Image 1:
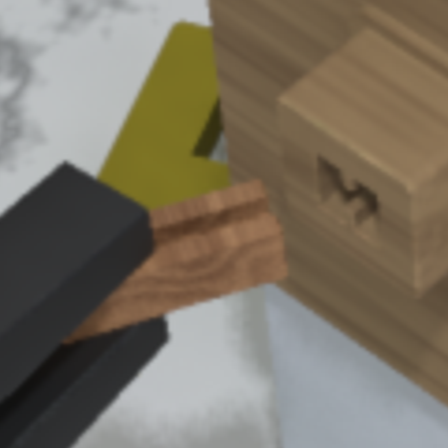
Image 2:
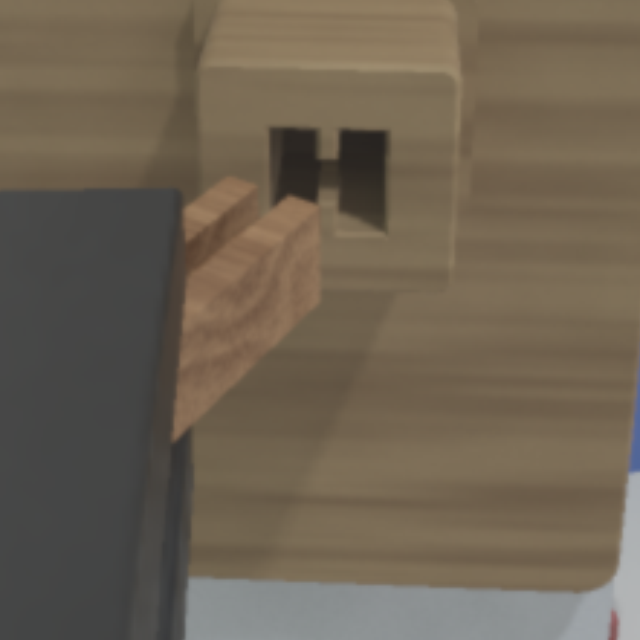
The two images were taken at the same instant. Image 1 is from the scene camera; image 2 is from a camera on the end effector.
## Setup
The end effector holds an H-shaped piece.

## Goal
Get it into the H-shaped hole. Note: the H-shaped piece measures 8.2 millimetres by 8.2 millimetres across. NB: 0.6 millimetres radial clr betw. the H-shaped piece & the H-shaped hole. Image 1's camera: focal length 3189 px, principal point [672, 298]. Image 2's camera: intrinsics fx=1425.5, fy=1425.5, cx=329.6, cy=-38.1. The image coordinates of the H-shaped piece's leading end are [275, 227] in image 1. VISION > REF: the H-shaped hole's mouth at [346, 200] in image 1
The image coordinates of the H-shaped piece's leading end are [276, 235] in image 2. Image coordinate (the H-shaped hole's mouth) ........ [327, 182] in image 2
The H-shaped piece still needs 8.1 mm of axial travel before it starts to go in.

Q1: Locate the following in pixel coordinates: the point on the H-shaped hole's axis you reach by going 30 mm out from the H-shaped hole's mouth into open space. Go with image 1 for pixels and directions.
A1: [156, 363]
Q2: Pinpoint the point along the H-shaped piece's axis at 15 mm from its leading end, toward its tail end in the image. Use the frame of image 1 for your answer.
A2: [145, 265]
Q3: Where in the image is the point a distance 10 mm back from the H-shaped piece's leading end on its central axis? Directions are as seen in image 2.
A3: [197, 303]
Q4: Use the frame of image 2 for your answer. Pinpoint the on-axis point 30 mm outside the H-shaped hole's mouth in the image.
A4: [302, 434]
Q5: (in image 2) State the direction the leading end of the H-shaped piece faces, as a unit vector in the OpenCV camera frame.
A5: [0.52, -0.32, 0.79]
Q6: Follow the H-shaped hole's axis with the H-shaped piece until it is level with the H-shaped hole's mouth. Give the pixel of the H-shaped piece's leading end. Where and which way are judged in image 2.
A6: [284, 181]
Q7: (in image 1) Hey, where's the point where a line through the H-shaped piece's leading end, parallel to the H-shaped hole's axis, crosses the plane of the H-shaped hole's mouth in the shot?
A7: [324, 185]
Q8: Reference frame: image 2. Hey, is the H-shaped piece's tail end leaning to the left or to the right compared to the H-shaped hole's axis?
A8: Left
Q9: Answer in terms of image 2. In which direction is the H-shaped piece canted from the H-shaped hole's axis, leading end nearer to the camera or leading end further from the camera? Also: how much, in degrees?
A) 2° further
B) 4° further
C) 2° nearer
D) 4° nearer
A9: D
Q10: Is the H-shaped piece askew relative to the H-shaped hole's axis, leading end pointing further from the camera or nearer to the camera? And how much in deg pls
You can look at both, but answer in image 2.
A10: Nearer, 4°
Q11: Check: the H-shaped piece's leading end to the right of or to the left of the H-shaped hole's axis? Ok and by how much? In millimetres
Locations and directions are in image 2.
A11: Left, 3.4 mm
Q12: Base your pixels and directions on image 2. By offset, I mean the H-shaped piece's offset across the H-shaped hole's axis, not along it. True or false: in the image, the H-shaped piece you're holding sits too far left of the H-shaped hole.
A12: True
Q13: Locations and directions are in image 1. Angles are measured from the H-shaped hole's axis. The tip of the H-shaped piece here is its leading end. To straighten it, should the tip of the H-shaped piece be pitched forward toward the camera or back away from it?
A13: The tip should be pitched back away from the camera.
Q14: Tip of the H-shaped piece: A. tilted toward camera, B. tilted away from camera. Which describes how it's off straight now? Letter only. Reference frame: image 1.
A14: A
